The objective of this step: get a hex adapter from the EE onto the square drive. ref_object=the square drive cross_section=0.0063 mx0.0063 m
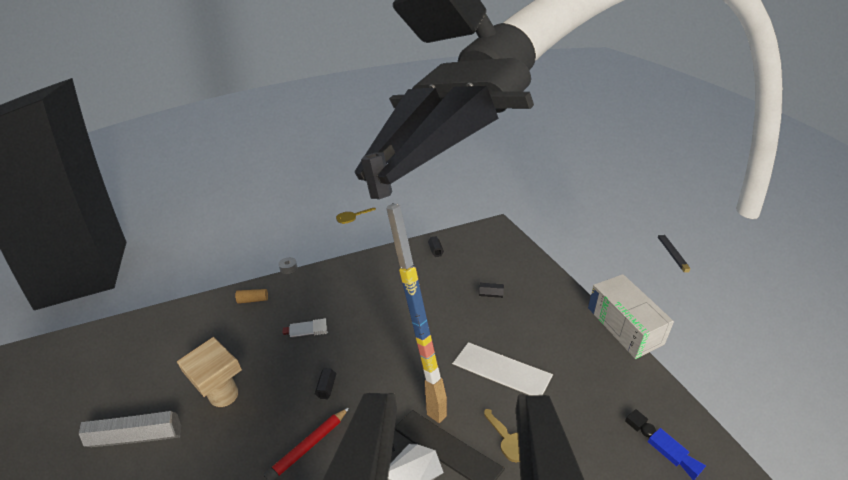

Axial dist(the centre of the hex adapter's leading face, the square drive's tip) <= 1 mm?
No
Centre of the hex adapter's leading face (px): (381, 195)
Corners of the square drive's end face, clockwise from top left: (386, 205), (393, 202), (398, 203), (392, 207)
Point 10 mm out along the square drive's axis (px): (389, 189)
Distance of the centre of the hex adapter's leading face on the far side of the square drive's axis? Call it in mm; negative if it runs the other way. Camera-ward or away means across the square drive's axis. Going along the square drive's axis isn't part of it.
7.0
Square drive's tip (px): (392, 204)
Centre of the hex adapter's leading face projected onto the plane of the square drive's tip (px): (383, 202)
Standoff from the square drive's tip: 4.8 mm
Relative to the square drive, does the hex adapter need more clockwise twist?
No.
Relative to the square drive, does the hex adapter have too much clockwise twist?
Yes.
